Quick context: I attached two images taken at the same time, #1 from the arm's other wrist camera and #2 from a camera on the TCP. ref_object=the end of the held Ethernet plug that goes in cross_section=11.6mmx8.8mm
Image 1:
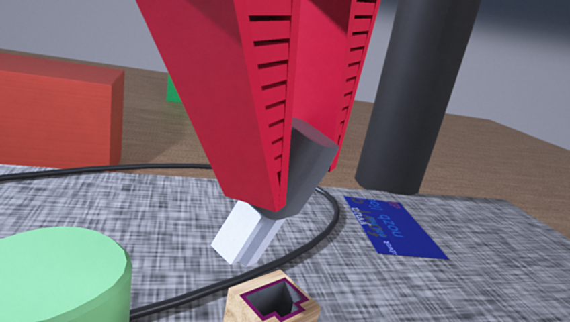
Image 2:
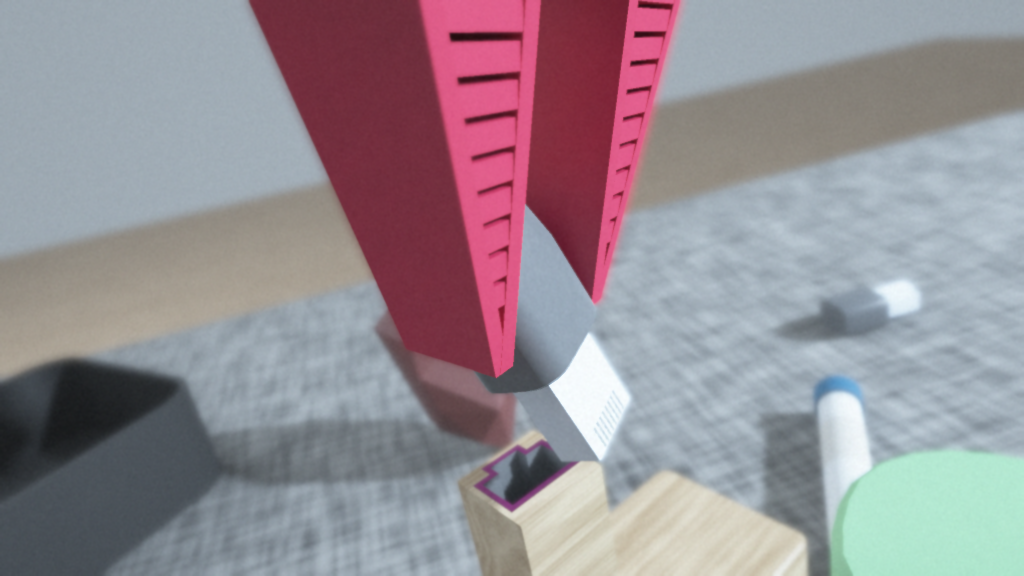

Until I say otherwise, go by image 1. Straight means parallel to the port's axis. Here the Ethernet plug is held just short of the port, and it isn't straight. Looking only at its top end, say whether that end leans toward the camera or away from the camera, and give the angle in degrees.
Away from the camera, 3°
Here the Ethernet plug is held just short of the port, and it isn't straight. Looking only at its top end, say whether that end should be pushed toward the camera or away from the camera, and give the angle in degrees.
Toward the camera, 3°
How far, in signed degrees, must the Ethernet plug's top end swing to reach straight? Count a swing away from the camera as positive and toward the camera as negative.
-3°
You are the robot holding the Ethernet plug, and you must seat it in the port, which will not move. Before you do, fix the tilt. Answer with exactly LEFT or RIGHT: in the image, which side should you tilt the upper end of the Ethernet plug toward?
LEFT
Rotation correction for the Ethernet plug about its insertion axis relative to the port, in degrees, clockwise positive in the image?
+18
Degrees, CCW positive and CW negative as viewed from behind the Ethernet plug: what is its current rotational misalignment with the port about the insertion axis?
18°
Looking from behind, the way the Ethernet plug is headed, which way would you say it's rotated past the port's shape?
Counterclockwise.
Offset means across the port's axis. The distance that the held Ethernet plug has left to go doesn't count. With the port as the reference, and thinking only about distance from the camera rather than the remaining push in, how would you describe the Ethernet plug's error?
Further from the camera than the target
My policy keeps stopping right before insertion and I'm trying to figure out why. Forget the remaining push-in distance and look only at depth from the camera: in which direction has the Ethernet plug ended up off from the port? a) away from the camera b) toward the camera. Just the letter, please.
a
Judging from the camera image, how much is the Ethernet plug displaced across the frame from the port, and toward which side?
11.5 mm toward the left
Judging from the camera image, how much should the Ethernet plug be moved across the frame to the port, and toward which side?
11.5 mm toward the right
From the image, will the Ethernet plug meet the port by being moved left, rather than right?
No
